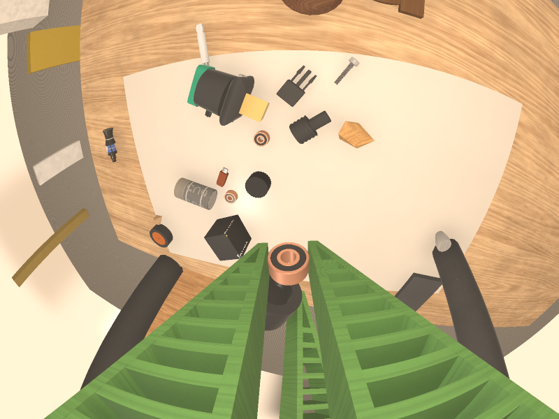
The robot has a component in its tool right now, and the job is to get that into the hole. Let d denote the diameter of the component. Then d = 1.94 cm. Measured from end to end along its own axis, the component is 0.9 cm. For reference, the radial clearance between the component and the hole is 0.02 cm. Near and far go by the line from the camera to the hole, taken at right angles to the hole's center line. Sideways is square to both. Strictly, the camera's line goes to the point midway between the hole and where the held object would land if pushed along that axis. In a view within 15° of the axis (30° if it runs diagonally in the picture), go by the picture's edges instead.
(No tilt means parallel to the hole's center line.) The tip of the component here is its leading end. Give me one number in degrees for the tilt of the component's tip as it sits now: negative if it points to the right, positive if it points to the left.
-19°
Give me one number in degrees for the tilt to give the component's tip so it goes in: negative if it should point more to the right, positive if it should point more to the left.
+19°
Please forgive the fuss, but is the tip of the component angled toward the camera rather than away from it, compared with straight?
No
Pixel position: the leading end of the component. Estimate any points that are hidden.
[288, 268]
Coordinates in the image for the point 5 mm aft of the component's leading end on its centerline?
[288, 262]
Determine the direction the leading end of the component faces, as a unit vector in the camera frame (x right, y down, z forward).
[0.05, 0.78, 0.62]
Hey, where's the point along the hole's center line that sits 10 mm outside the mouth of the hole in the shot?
[281, 280]
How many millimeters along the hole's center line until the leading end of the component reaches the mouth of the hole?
20.6 mm
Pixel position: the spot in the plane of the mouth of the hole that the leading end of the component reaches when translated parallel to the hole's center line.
[275, 289]
